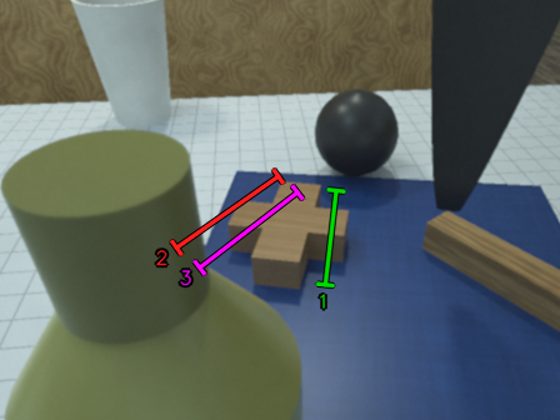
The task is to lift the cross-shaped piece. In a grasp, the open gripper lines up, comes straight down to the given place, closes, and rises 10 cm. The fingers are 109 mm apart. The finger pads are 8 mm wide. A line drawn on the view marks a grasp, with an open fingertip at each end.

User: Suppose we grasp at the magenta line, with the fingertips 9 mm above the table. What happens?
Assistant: It's held firmly, and lifts cleanly.
